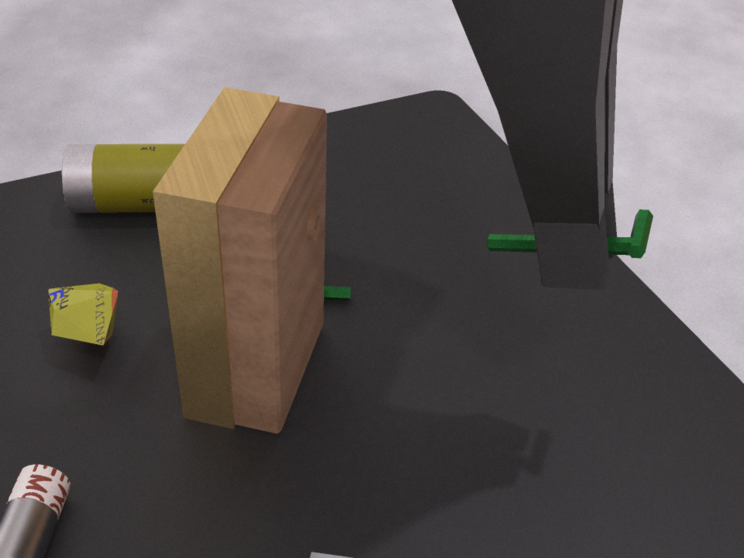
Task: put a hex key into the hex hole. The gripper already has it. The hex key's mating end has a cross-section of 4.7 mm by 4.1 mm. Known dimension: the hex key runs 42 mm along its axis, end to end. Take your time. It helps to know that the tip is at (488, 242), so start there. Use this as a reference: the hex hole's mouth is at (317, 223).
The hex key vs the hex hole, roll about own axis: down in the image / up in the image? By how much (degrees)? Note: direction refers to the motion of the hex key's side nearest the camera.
Unclear from this view: probably between 18 degrees up and 10 degrees down. I'd look again from closer, or from another side.
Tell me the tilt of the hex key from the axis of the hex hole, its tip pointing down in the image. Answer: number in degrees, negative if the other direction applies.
+9
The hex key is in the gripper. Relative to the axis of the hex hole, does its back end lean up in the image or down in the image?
up
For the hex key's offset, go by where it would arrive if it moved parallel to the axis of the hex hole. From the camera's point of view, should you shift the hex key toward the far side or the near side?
The far side
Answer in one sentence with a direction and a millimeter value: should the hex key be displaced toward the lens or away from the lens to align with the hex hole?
It should be displaced 6.0 mm away from the lens.
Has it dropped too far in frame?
No
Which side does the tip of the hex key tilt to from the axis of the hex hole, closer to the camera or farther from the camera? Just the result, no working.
farther
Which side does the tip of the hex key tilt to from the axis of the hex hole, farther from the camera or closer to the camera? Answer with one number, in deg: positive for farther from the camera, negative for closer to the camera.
+15
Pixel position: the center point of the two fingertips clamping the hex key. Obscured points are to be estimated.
(580, 263)
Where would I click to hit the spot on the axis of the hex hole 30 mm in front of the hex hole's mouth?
(418, 242)
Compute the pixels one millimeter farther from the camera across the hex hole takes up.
0.7
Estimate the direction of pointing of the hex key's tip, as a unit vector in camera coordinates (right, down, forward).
[-0.92, -0.04, 0.40]
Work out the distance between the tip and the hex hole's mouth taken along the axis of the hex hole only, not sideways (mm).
49.8 mm
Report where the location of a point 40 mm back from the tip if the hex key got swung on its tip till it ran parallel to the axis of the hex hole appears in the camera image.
(634, 269)
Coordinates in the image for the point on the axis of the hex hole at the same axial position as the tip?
(486, 255)
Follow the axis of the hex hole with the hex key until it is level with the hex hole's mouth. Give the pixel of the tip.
(315, 210)
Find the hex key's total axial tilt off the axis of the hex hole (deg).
17 degrees
